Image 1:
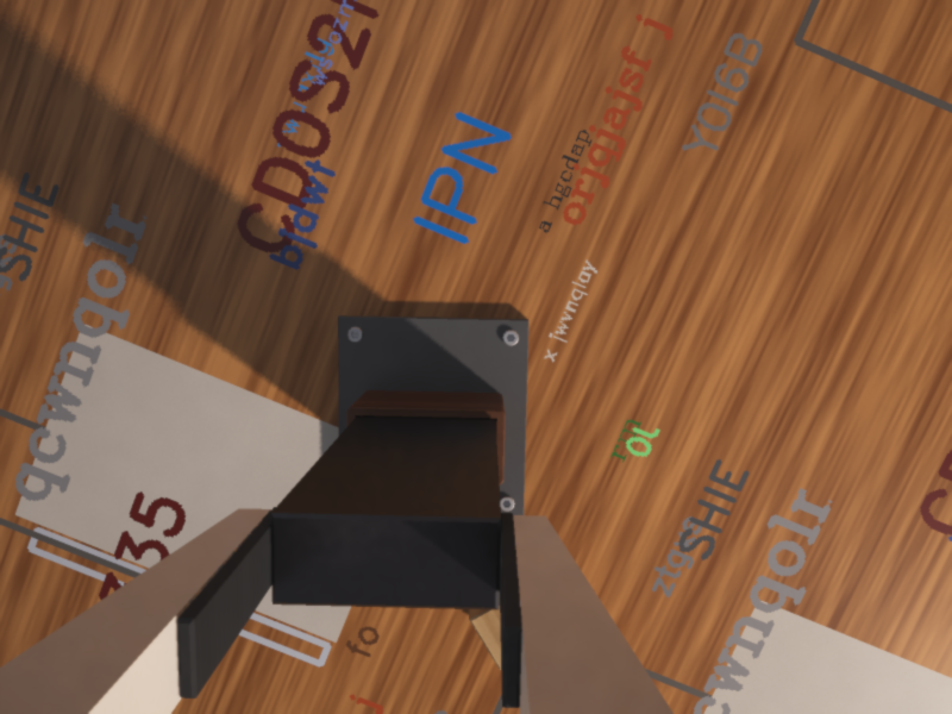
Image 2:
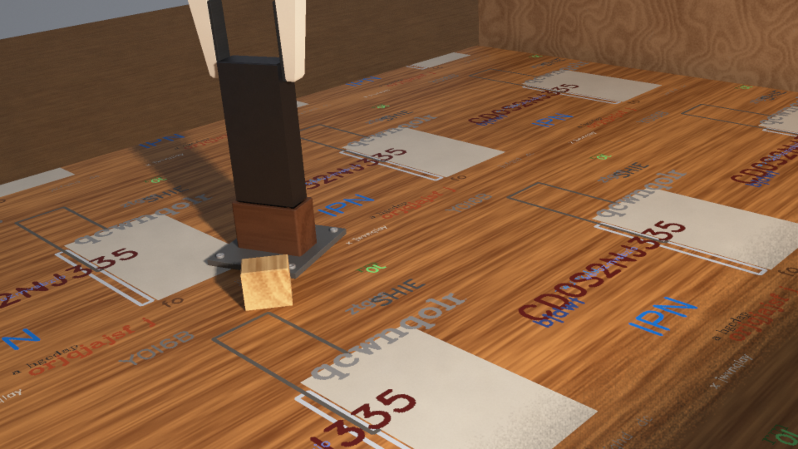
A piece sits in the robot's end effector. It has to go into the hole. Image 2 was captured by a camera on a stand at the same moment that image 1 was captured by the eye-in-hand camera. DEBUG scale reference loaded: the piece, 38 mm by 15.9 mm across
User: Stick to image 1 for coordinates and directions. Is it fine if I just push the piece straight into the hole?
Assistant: Yes. It's lined up and straight, so guide it straight in.
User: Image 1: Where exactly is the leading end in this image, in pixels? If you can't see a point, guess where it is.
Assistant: (425, 447)
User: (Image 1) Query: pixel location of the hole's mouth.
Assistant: (425, 446)
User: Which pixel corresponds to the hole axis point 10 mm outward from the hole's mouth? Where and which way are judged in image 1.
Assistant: (422, 455)
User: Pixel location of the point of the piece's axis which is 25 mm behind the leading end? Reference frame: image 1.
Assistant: (416, 471)
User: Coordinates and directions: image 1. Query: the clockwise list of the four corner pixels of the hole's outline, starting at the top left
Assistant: (354, 415), (497, 418), (495, 477), (354, 474)
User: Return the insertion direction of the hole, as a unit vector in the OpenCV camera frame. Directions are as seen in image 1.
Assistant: [0.01, -0.12, 0.99]
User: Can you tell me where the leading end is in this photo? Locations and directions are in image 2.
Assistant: (271, 199)
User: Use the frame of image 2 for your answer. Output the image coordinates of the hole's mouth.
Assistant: (271, 200)
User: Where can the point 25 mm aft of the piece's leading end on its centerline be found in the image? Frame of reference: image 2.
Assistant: (266, 159)
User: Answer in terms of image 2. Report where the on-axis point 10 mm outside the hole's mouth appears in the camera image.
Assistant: (269, 183)
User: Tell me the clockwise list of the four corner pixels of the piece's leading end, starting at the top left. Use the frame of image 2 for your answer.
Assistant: (238, 201), (251, 192), (305, 198), (293, 207)
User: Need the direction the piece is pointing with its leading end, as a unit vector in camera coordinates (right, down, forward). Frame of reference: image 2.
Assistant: [0.05, 0.91, 0.41]
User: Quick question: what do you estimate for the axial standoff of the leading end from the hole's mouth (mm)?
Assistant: 0.2 mm
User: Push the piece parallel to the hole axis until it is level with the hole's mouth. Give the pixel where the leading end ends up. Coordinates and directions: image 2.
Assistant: (271, 200)
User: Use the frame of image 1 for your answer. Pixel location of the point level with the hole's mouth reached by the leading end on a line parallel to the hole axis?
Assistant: (425, 446)
